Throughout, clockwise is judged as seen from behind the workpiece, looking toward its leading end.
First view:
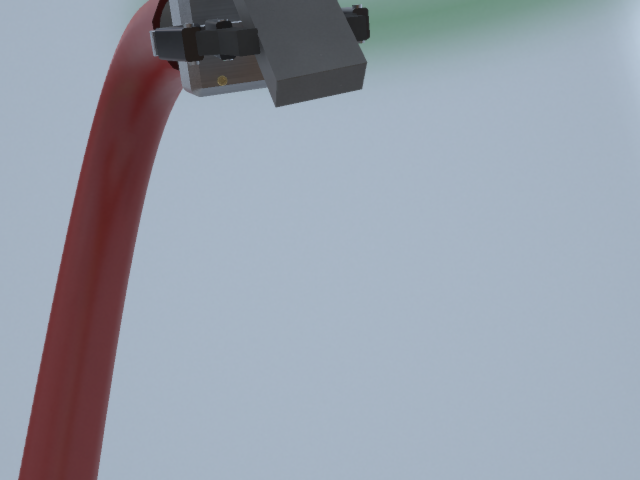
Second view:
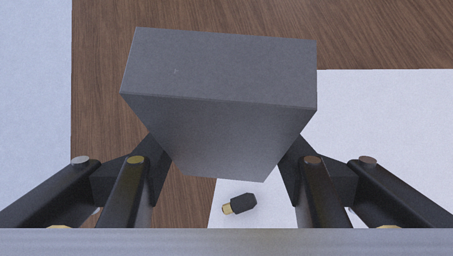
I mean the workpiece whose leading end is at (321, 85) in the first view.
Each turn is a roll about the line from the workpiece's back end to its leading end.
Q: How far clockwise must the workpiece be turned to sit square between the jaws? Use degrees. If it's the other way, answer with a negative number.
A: -6
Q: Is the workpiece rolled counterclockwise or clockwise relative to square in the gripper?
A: Clockwise
